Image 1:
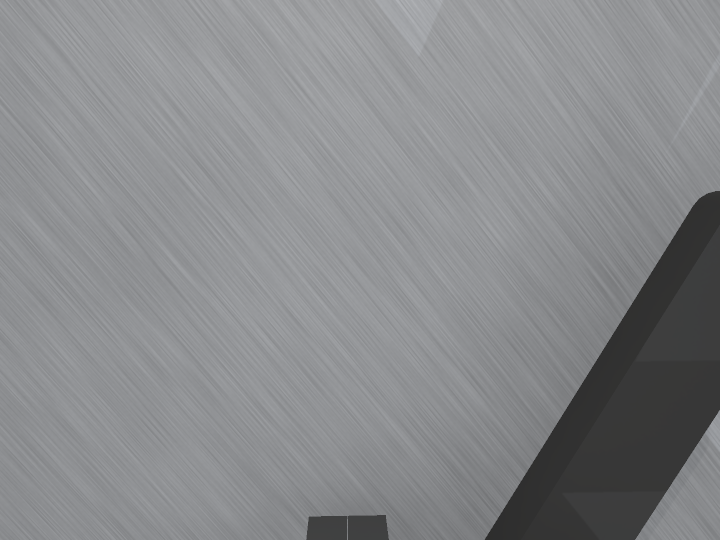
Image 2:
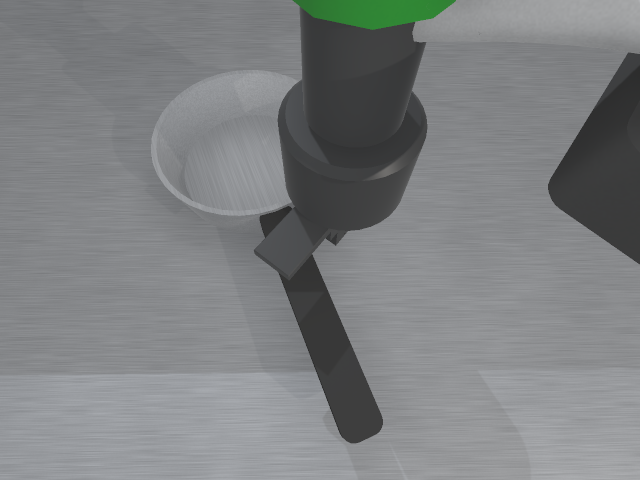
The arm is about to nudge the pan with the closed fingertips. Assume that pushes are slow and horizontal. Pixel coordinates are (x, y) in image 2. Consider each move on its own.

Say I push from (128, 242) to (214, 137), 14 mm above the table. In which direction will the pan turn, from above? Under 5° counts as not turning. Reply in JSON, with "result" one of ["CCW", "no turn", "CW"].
{"result": "CW"}

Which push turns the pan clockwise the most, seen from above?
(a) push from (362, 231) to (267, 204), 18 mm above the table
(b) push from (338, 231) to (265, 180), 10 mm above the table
(a)

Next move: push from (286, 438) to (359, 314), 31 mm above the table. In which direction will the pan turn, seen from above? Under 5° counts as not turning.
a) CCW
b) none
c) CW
a

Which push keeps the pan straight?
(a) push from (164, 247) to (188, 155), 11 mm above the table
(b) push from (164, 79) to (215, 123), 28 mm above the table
(b)

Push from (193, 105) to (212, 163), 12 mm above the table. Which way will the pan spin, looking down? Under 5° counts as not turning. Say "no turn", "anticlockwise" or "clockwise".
anticlockwise

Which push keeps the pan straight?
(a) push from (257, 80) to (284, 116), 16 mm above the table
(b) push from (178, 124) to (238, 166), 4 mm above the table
(b)
